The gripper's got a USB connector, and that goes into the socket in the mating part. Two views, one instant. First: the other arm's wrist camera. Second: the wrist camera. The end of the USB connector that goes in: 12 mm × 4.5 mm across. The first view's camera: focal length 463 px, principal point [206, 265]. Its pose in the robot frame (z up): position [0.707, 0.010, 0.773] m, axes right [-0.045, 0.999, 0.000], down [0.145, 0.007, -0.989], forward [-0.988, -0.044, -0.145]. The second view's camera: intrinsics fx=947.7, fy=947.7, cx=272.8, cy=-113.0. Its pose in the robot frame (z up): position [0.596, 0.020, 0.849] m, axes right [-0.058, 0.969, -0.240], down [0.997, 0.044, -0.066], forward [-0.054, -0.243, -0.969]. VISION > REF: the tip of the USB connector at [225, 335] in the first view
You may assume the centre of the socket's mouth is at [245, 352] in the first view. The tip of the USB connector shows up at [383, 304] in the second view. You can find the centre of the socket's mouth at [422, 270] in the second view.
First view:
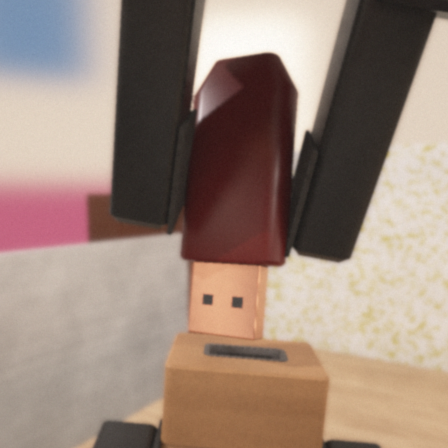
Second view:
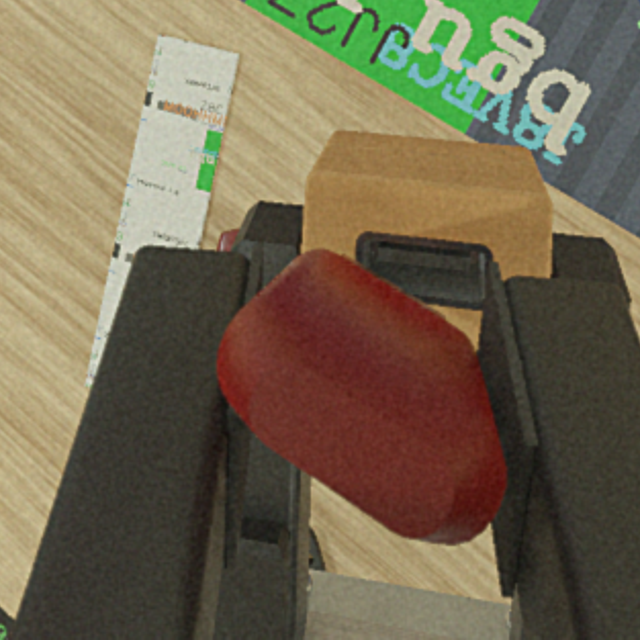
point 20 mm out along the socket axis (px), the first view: [254, 237]
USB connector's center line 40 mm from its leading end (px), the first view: [244, 100]
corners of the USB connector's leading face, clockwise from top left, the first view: [187, 331], [199, 330], [263, 338], [254, 340]
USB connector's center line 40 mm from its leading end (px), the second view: [357, 413]
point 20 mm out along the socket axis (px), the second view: [418, 351]
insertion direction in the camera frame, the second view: [0.17, 0.06, 0.98]
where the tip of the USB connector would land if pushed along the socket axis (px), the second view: [385, 291]
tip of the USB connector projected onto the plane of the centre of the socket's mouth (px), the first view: [223, 355]
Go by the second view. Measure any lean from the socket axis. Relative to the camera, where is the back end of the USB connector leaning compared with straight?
Toward the camera
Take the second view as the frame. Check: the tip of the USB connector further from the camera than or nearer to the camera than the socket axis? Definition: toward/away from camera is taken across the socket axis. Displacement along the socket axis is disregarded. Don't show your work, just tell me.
further
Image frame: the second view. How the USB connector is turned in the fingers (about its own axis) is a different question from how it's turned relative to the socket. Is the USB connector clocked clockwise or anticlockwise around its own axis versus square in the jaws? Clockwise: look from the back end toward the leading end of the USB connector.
clockwise
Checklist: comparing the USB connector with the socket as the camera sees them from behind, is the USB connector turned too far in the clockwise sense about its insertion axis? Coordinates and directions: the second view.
Yes
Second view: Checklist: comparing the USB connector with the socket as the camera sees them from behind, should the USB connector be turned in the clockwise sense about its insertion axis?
No
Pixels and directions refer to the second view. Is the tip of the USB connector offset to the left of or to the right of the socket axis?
left
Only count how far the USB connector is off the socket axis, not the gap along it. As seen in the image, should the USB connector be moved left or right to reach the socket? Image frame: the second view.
Right
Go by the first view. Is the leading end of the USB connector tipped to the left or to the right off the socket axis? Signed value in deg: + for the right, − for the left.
0
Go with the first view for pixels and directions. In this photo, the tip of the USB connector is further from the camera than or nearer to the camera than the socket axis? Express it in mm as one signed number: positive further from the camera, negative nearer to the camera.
-3
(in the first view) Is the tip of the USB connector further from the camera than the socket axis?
no
